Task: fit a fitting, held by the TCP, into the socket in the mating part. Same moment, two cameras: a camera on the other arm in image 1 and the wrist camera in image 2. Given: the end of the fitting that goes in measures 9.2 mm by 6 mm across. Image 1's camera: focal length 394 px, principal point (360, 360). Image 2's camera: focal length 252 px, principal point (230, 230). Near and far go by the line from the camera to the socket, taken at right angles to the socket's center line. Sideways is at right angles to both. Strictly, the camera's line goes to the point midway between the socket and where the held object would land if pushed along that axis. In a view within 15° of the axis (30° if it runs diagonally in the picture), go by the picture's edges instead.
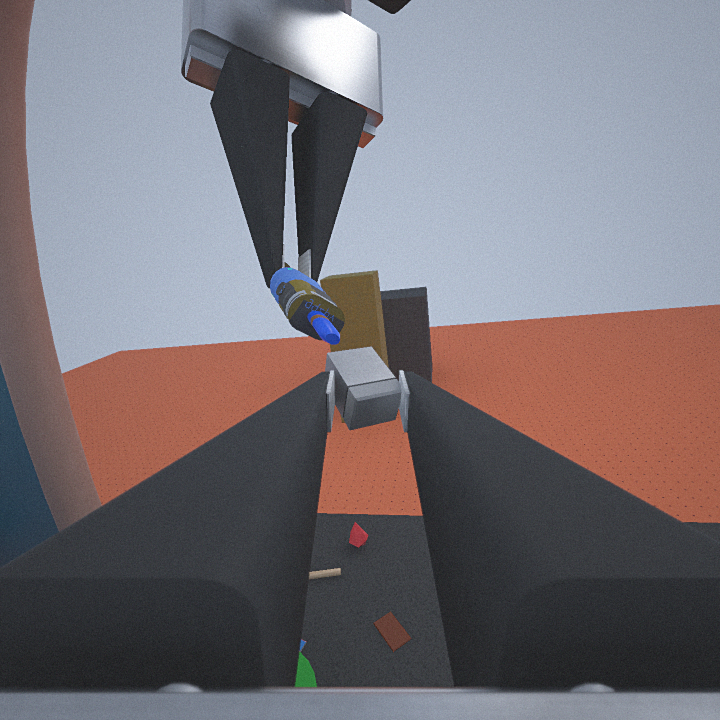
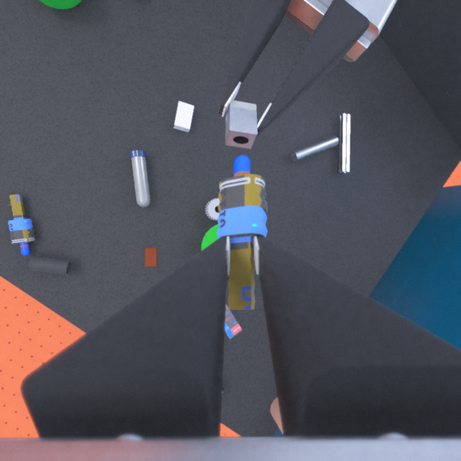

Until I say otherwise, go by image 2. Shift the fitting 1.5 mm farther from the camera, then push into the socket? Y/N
No. Swing the fitting's back end 3 degrees closer to the camera, pivoting on its tip. Turn it 33 degrees clockwise, as seen from its back end. Then make that move, and push it straight in.
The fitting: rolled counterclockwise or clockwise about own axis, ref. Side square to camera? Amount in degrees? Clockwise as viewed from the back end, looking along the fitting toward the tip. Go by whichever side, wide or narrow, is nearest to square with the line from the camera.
Counterclockwise, 19 degrees
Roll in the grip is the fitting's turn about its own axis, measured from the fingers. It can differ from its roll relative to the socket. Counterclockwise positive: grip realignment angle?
-20°
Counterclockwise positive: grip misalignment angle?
+20°
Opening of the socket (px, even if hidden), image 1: (346, 364)
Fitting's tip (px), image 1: (332, 339)
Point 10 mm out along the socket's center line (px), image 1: (336, 348)
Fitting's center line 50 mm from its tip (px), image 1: (293, 285)
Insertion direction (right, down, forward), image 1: [0.41, 0.58, -0.71]
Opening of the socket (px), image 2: (241, 140)
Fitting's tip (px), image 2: (242, 157)
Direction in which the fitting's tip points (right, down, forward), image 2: [0.02, -0.94, 0.33]
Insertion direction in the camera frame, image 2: [0.00, -0.92, 0.38]
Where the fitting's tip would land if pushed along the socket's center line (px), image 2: (241, 138)
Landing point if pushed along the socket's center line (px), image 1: (347, 361)
